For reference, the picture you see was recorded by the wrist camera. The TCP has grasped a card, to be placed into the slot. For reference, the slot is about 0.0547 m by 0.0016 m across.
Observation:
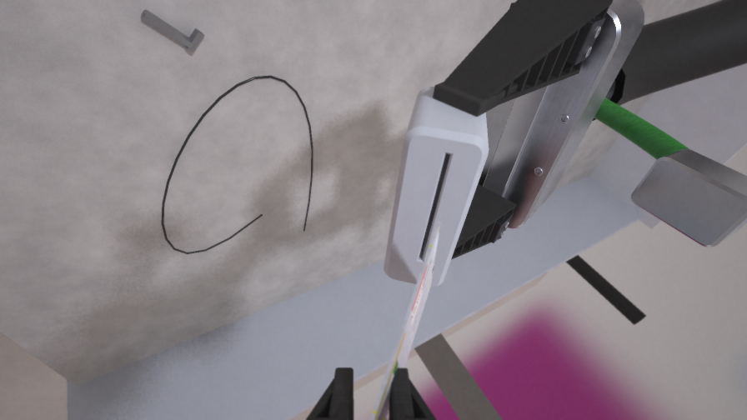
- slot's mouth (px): (432, 215)
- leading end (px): (433, 258)
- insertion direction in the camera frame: [0.21, -0.63, 0.74]
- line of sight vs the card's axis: 65°
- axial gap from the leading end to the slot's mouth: 12.8 mm
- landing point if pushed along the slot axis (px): (436, 235)
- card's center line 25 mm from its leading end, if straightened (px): (427, 315)
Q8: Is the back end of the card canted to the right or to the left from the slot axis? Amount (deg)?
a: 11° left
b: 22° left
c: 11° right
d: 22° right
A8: a
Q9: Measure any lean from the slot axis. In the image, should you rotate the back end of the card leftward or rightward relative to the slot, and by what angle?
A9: Rightward, 11°
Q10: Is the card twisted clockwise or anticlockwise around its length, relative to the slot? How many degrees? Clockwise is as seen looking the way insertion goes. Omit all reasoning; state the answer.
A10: 5° anticlockwise
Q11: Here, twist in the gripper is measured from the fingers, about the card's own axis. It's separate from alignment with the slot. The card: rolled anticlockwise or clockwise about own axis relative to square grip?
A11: anticlockwise
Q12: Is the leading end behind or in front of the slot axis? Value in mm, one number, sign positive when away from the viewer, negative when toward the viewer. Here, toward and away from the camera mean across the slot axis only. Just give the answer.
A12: 10.7
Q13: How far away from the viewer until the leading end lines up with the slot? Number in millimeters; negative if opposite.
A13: -10.7
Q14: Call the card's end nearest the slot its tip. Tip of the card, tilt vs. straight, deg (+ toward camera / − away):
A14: 17°
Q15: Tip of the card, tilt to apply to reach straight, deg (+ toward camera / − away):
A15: -17°
